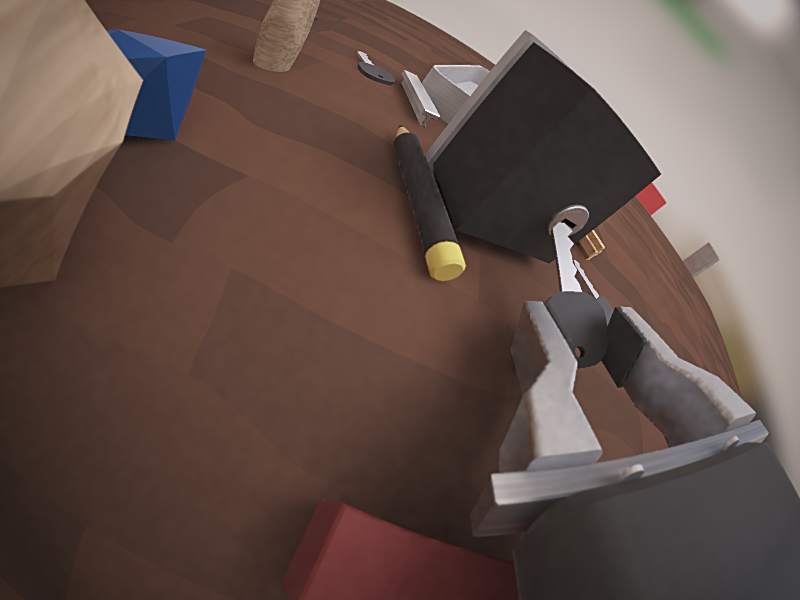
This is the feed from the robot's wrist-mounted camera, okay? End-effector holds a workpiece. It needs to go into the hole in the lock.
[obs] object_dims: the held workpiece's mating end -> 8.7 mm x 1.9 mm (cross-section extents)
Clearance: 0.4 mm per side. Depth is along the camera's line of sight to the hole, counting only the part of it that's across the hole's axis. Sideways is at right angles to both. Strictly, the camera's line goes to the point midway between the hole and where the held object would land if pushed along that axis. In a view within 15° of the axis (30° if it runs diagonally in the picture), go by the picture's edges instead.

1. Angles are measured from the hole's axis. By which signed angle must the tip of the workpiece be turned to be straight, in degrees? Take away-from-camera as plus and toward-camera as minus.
+3.8°
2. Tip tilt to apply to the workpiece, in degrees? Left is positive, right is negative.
+15.5°
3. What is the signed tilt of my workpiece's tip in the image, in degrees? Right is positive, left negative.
15.5°
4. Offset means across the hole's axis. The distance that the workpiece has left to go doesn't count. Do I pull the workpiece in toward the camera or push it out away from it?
Push it out away from the camera, 9.9 mm.
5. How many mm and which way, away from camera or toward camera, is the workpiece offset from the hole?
9.9 mm toward the camera.
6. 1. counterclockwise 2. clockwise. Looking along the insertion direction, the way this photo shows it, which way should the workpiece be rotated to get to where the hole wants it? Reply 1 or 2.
2
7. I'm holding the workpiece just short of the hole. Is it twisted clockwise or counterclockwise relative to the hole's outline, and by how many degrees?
Counterclockwise, 27.7 degrees.
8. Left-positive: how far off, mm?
3.2 mm
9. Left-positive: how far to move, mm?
-3.2 mm
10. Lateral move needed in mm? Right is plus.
3.2 mm
